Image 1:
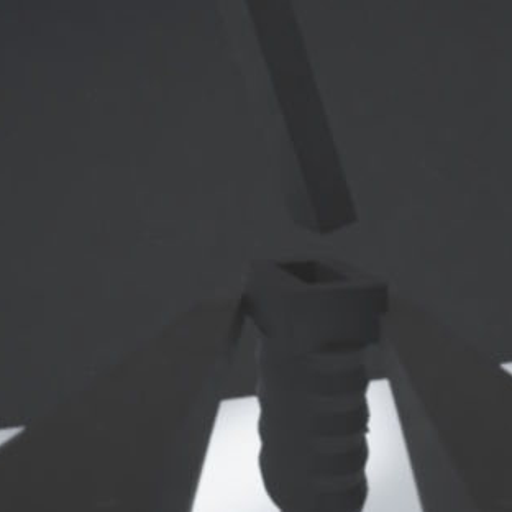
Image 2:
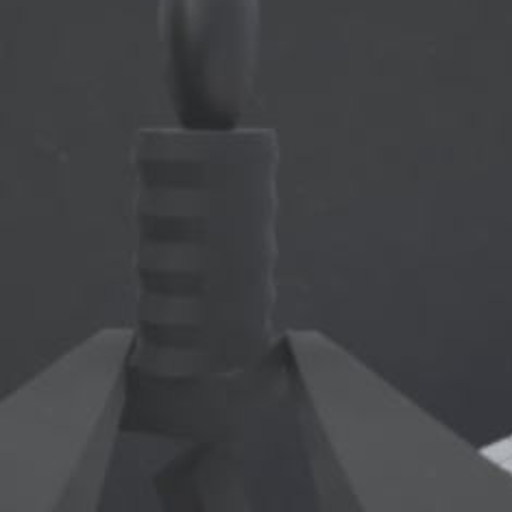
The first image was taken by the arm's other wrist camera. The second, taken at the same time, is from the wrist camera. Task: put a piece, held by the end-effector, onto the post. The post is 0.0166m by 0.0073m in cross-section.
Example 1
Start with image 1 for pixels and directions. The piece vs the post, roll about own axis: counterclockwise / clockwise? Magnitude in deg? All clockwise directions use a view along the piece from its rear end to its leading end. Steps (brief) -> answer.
Across its leading end, its midline runs from (262, 275) to (356, 267)
Matched to the post, that would run from (262, 275) to (357, 267)
So it's rolled about 2° clockwise
Answer: clockwise, 2 deg
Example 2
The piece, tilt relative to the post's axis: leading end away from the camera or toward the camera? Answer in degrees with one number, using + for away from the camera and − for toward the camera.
4
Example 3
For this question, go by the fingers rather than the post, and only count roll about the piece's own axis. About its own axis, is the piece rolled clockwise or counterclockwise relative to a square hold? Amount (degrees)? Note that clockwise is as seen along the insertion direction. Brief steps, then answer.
Across its leading end, its midline runs from (262, 275) to (356, 267)
Square in the fingers, that would run from (260, 271) to (361, 271)
So it's rolled about 21° clockwise
Answer: clockwise, 21 deg
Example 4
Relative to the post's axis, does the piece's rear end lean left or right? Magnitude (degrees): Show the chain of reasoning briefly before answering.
Leading end at (311, 271)
50 mm back along its center line: (310, 507)
If it were straight, that would be at (383, 484)
The difference has a component of 75.0 px left
At about 4.77 px/mm, that's 75.0 / 4.77 = 15.7 mm
Its rear end leans asin(15.7 / 50) = 18° that way, so its leading end points right
Answer: left, 18 deg
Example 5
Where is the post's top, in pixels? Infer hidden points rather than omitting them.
(324, 222)
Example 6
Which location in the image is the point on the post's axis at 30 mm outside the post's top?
(368, 358)
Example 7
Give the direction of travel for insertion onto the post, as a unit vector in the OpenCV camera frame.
[-0.31, -0.90, -0.31]
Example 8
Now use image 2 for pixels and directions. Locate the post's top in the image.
(190, 454)
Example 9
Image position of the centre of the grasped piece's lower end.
(205, 410)
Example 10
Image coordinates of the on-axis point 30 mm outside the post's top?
(136, 286)
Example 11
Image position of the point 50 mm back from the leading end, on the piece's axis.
(209, 97)
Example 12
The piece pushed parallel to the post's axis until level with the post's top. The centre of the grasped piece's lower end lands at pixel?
(219, 452)
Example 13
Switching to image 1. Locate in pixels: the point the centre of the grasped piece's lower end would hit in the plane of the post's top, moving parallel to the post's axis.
(298, 235)
